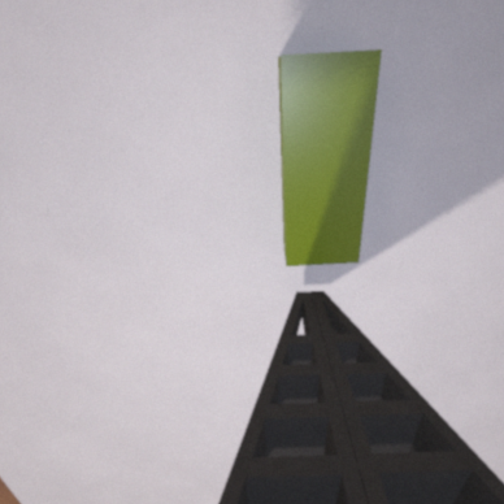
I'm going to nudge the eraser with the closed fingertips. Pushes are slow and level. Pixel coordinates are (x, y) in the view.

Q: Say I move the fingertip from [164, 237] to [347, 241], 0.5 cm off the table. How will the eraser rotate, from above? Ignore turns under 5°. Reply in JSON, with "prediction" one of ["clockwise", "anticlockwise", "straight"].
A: {"prediction": "anticlockwise"}

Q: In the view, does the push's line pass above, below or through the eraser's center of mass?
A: Below it

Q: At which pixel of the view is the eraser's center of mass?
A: [322, 169]

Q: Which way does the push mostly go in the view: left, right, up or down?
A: right
